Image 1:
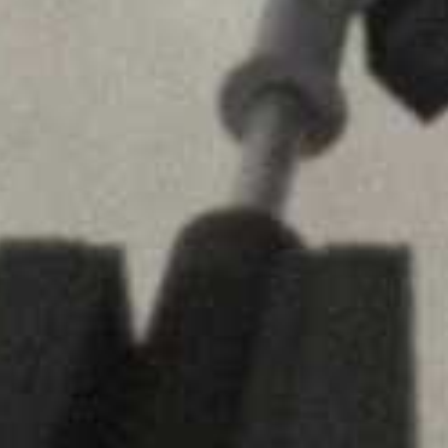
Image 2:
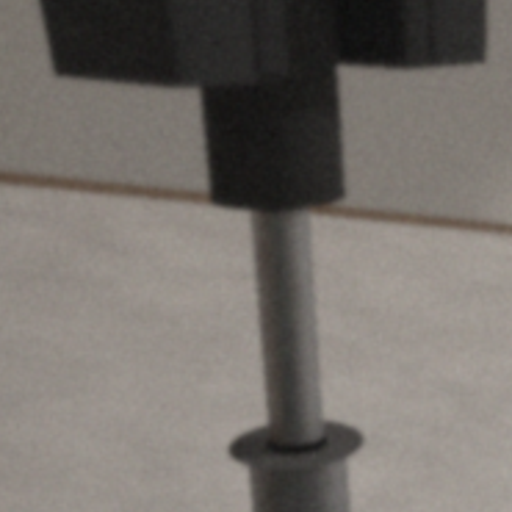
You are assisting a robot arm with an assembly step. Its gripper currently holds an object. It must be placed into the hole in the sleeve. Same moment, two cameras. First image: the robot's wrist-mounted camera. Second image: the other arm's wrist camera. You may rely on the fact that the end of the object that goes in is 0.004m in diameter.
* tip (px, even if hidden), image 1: [282, 109]
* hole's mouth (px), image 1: [283, 108]
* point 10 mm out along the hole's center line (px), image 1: [262, 187]
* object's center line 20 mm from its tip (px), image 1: [236, 283]
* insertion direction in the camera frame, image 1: [0.01, -0.50, 0.87]
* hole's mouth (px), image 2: [296, 444]
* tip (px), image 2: [297, 442]
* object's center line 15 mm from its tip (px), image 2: [281, 241]
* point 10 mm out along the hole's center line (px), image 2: [287, 312]
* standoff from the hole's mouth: 0 mm
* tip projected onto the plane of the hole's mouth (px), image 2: [297, 444]
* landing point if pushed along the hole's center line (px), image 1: [282, 107]
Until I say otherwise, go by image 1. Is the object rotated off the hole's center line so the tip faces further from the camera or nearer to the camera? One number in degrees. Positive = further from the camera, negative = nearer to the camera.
0
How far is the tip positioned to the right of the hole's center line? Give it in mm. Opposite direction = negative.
0
